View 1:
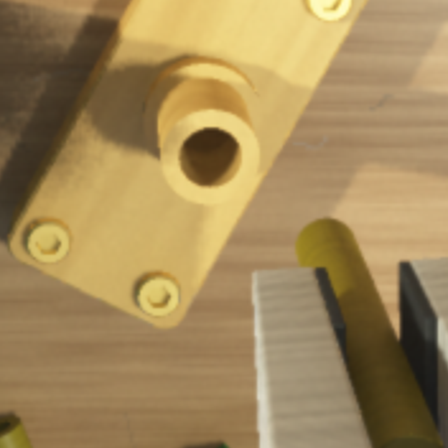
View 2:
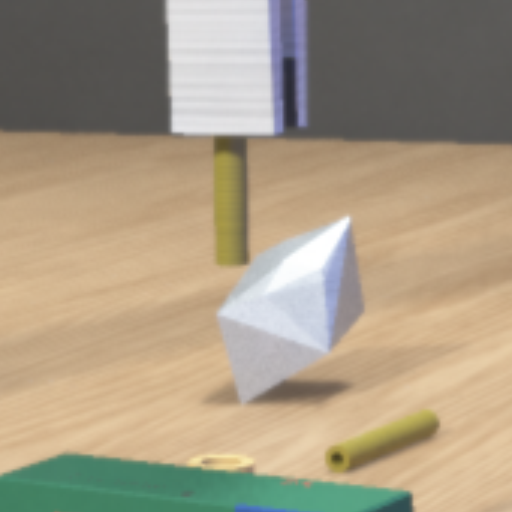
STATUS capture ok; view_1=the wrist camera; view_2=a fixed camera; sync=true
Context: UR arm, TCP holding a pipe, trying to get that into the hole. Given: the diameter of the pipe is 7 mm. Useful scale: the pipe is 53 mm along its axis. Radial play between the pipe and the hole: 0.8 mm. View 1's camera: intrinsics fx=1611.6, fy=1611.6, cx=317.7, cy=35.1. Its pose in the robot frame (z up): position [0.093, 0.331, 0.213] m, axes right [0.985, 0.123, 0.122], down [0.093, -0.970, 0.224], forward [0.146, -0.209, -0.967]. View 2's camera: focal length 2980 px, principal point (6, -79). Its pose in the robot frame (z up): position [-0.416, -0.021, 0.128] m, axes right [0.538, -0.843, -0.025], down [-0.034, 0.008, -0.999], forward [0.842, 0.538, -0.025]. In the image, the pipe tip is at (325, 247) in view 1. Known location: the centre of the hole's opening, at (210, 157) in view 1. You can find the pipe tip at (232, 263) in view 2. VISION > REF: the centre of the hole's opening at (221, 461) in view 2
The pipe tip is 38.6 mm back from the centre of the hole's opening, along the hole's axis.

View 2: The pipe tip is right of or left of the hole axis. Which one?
Right

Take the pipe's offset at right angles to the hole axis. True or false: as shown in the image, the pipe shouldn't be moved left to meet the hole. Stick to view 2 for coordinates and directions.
False

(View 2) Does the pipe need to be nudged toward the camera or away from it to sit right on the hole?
Toward it

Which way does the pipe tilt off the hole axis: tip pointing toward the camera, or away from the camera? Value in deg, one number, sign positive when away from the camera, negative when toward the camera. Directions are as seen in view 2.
-0.1
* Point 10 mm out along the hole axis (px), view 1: (214, 180)
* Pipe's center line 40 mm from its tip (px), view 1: (384, 405)
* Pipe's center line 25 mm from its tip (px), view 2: (230, 142)
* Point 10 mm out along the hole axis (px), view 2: (220, 412)
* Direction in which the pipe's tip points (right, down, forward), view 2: [0.02, 1.00, 0.02]
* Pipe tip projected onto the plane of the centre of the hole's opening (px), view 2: (236, 450)
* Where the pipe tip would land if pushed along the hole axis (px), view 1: (289, 148)
